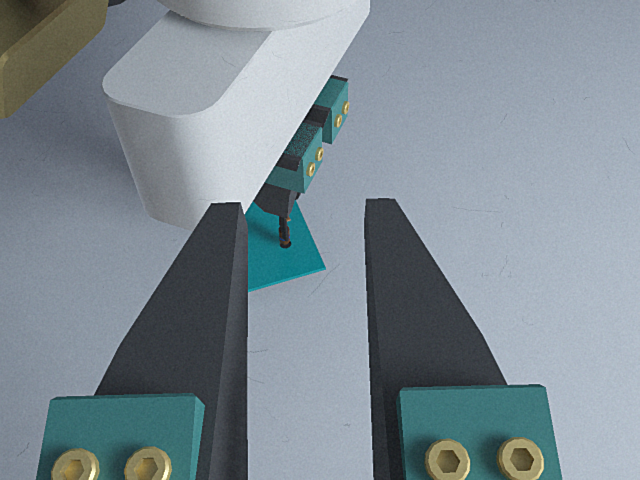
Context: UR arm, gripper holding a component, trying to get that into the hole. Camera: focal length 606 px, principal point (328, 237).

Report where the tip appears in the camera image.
(285, 242)
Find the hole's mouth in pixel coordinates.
(285, 243)
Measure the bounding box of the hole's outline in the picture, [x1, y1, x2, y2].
[279, 239, 291, 248]
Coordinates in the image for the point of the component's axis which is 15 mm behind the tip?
(283, 220)
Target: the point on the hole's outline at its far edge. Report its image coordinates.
(284, 239)
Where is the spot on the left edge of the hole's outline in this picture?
(279, 244)
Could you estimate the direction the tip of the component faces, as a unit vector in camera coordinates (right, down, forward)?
[0.00, 0.63, 0.78]
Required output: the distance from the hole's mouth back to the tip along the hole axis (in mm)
1.5 mm
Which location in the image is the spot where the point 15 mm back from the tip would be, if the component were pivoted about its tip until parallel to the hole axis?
(283, 220)
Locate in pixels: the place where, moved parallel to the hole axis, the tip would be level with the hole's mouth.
(285, 244)
